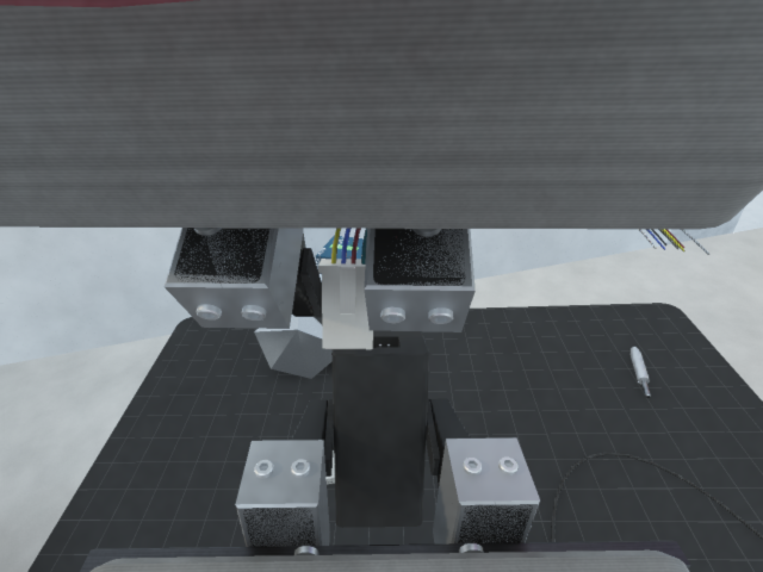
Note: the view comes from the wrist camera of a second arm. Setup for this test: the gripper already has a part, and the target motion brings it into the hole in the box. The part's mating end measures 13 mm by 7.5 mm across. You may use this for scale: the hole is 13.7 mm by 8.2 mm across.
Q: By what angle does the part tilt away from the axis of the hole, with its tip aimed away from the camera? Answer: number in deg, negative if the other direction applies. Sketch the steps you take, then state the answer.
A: Tip at (348, 343)
20 mm back along its center line: (348, 271)
If it were straight, that would be at (347, 271)
The difference has a component of 0.0 px farther from the camera
At about 0.95 px/mm, that's 0.0 / 0.95 = 0.0 mm
Its rear end leans asin(0.0 / 20) = 0° that way
So: 0
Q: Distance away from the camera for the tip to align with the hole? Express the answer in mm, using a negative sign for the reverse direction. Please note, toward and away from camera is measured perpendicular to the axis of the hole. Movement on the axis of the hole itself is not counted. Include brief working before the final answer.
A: Tip at (348, 343), hole at (376, 342)
Gap along the axis ≈ 4.1 mm
Pushed straight in, it lands at (348, 357)
Its miss has a component of 15.7 px closer to the camera
Scale that way ≈ 1.45 px/mm
Offset = 15.7 / 1.45 = 10.8 mm
So: 10.8
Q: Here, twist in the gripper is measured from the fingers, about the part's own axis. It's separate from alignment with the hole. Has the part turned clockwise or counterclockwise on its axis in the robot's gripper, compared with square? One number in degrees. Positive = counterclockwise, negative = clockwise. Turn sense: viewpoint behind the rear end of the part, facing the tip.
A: 4
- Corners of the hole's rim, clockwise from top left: (353, 336), (398, 336), (400, 347), (352, 347)
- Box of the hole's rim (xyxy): [352, 336, 400, 347]
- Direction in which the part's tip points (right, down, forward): [-0.02, 0.96, 0.28]
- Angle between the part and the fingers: 45°
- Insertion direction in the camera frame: [0.00, 0.96, 0.28]
